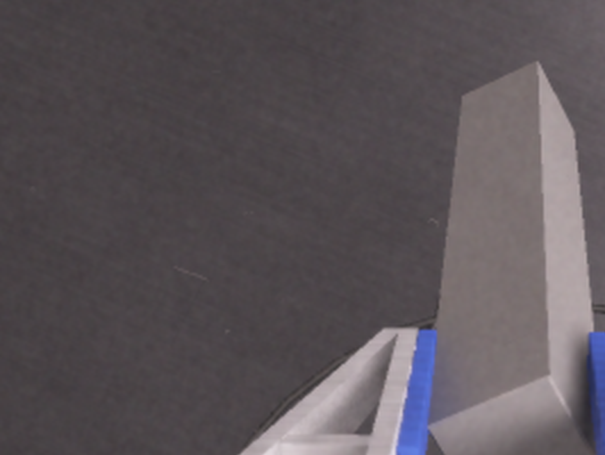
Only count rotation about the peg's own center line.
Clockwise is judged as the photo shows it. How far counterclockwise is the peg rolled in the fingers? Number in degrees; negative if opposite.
+27
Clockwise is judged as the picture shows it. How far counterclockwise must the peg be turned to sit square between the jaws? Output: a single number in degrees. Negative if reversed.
-27
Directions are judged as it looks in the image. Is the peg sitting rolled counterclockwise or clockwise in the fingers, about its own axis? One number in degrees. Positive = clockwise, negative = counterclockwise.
-27
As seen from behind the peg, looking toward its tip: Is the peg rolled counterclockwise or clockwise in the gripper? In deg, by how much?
Counterclockwise, 27°
